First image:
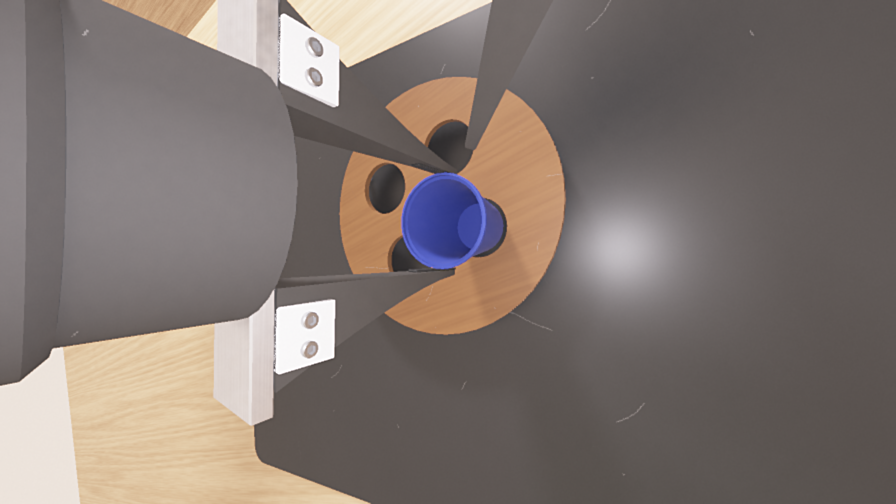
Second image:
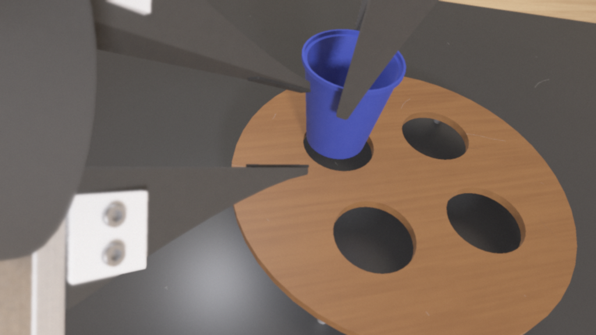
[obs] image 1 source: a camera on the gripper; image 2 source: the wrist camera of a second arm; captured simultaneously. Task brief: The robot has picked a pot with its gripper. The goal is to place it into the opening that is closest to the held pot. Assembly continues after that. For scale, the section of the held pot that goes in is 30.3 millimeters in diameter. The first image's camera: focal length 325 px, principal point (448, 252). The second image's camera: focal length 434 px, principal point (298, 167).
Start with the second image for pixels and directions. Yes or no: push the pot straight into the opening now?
Yes. It's lined up and straight, so push it straight in.
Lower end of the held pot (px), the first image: (479, 227)
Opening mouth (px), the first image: (478, 227)
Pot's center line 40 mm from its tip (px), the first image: (448, 222)
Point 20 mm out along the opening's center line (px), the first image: (464, 225)
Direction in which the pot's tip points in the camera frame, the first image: [0.46, -0.01, 0.89]
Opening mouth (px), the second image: (338, 144)
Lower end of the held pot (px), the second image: (335, 137)
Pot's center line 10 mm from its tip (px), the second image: (338, 123)
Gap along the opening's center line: 0.42 cm
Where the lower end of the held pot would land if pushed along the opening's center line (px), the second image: (334, 143)
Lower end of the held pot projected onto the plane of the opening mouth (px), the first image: (481, 227)
